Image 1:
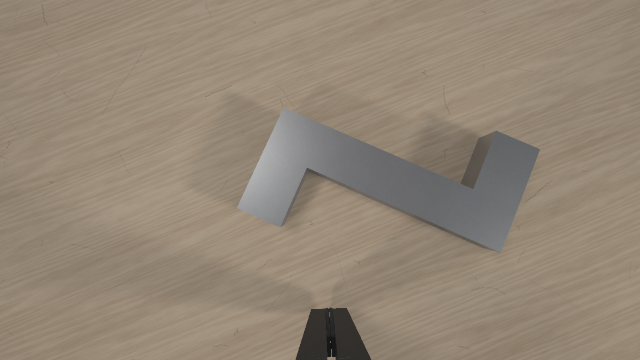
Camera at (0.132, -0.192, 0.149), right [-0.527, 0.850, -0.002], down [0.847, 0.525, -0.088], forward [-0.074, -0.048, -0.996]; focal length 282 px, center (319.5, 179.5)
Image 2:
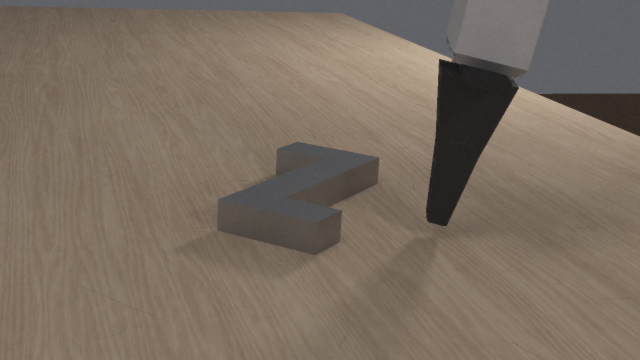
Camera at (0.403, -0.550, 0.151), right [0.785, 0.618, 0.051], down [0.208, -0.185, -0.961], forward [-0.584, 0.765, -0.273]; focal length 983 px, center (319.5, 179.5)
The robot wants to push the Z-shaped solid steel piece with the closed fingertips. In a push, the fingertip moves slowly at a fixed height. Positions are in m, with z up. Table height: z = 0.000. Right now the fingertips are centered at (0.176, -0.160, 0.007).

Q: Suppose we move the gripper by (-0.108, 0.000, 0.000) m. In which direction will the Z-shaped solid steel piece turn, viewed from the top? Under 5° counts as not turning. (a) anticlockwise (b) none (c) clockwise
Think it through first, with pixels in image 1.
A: The push goes from (329, 316) to (438, 131).
In image 1, it goes mostly up.
The center of mass is at (386, 179).
The push's line passes right of the center of mass.
Pushing up, right of the center of mass, turns it counterclockwise.
Answer: a
